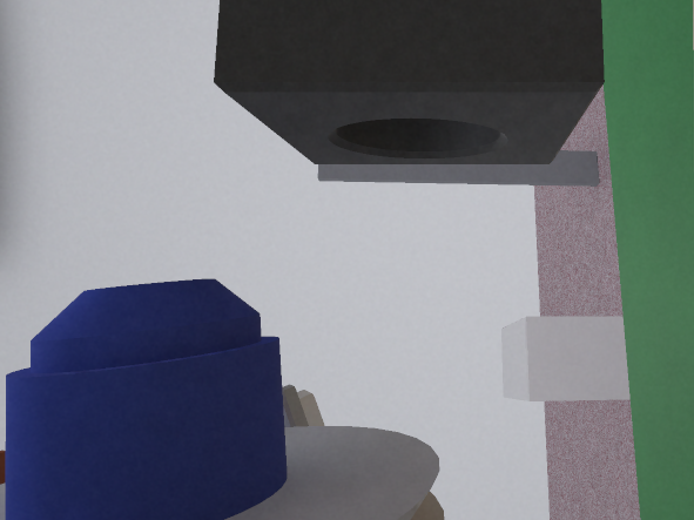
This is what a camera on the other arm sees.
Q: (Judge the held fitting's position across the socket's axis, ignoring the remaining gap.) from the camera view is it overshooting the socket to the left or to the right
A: to the left

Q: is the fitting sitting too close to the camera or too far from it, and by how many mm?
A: too close to the camera, 6 mm

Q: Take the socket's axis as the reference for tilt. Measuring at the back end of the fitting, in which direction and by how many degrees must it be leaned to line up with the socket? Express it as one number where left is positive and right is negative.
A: +6°
